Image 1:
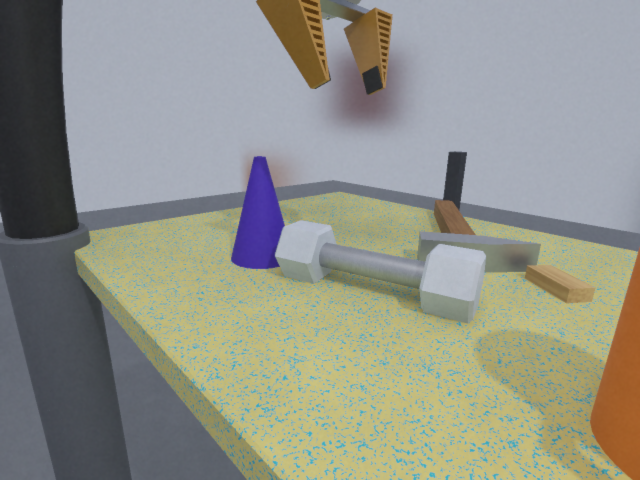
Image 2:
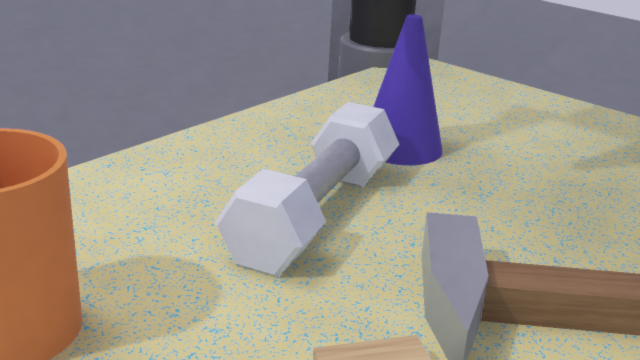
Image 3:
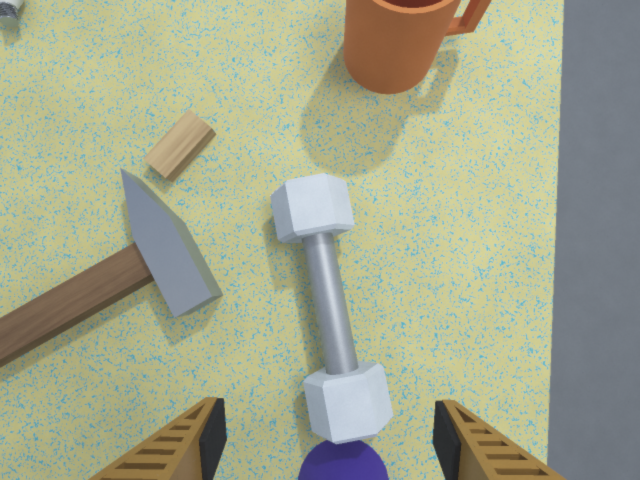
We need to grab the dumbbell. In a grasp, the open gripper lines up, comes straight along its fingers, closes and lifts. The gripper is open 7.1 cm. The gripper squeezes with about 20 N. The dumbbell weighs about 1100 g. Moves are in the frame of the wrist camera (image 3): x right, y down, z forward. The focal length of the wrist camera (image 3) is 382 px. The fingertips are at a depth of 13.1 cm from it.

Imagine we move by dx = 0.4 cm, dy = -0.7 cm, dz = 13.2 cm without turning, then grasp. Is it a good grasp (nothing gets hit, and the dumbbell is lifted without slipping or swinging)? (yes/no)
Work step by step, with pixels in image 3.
Open fingertips: (278, 318) and (381, 319)
Their height above the table: 4.6 cm
Way in: clear.
Between the pads: nothing. They close 0.6 cm short of it.
Answer: no

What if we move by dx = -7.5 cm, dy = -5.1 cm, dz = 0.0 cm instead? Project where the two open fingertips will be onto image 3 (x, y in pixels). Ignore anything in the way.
(8, 269) and (213, 270)

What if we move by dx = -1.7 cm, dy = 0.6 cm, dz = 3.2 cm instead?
(205, 398) and (371, 399)

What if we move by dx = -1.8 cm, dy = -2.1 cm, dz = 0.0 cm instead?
(174, 356) and (380, 358)
